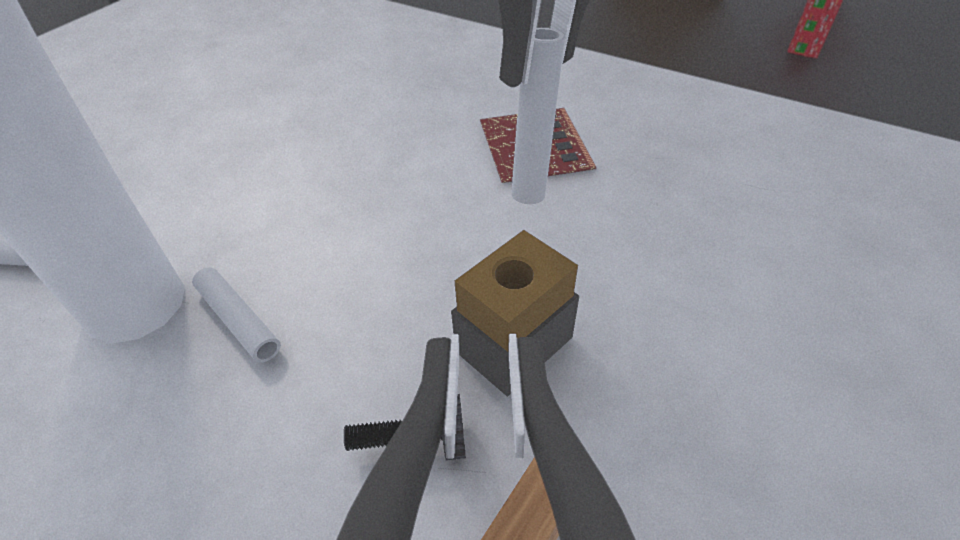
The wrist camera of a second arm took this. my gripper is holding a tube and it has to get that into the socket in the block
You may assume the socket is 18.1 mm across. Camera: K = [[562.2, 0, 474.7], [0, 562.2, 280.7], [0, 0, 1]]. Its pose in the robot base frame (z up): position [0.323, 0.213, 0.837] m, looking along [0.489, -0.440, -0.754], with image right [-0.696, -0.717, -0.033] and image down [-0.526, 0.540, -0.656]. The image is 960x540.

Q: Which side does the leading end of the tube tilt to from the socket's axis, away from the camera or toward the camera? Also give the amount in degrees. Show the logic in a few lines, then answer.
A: Leading end at (528, 194)
50 mm back along its center line: (538, 90)
If it were straight, that would be at (533, 97)
The difference has a component of 8.0 px away from the camera
At about 1.34 px/mm, that's 8.0 / 1.34 = 6.0 mm
Its upper end leans asin(6.0 / 50) = 7° that way, so its leading end points toward the camera
Answer: toward, 7 degrees

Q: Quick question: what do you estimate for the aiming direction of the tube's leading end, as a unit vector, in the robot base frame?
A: [-0.05, 0.12, -0.99]

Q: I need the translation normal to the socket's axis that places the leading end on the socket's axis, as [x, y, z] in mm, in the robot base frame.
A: [-15.0, 24.7, 0.0]

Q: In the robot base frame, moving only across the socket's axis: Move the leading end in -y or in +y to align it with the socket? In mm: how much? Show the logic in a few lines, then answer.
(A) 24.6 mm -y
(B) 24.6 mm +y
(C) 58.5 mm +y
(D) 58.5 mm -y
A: Move right ≈ -5.0 mm, along [-0.75, -0.66, 0.00]
Move away from the camera ≈ -28.4 mm, along [0.66, -0.75, 0.00]
y: -5.0 × -0.66 + -28.4 × -0.75 = 24.6 mm
Answer: B

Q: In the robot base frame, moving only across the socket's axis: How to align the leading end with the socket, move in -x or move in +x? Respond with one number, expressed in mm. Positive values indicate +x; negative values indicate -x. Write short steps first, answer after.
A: Move right ≈ -5.0 mm, along [-0.75, -0.66, 0.00]
Move away from the camera ≈ -28.4 mm, along [0.66, -0.75, 0.00]
x: -5.0 × -0.75 + -28.4 × 0.66 = -15.0 mm
Answer: -15.0

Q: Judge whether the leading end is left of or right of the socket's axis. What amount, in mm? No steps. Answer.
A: right, 5.0 mm

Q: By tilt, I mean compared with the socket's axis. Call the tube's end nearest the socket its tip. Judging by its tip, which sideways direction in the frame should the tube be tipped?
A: Right

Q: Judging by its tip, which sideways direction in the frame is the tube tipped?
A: Left

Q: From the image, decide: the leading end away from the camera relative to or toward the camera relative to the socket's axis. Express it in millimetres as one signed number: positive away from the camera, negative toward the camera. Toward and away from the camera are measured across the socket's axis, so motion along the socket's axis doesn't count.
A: 28.4

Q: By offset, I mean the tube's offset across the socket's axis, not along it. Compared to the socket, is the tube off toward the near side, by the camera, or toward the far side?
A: Toward the far side, 28.4 mm.
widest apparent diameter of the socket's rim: 39 px
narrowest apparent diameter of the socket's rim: 29 px
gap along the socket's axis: 22.6 mm
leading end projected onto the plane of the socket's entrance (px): (526, 230)
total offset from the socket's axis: 28.8 mm
